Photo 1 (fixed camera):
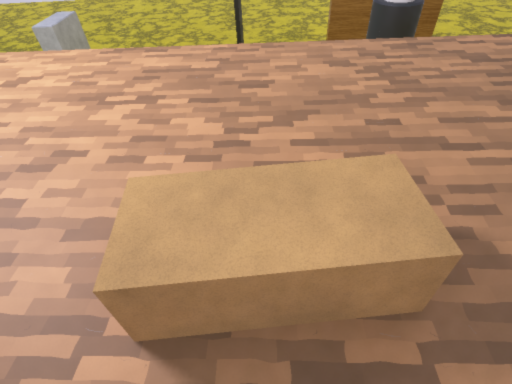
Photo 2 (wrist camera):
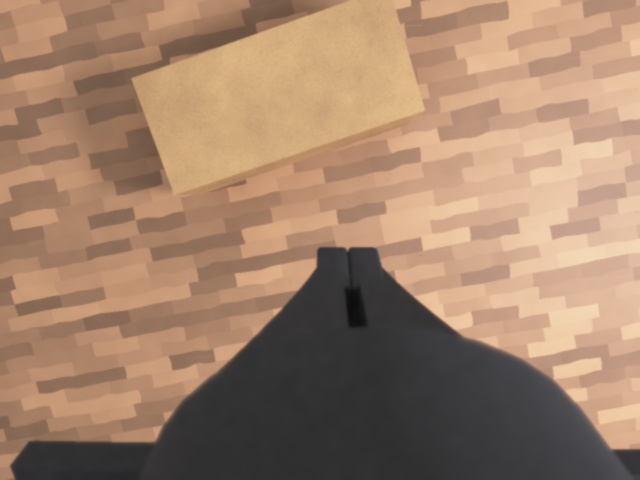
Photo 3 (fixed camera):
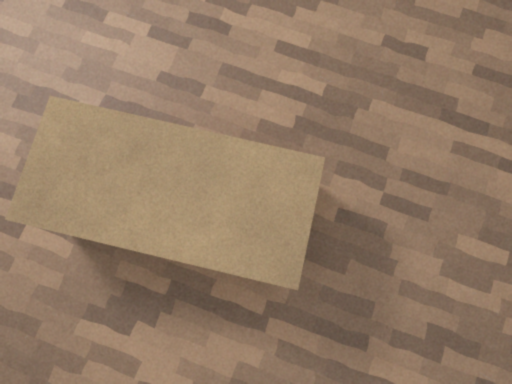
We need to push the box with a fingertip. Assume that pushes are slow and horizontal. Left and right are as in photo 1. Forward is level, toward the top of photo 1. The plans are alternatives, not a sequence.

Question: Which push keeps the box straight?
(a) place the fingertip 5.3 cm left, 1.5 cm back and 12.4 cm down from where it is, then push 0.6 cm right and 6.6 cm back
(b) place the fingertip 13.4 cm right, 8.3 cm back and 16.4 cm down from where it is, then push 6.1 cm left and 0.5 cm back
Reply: (b)

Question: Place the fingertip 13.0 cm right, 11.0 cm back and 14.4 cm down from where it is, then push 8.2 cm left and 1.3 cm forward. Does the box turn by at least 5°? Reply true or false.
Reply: false
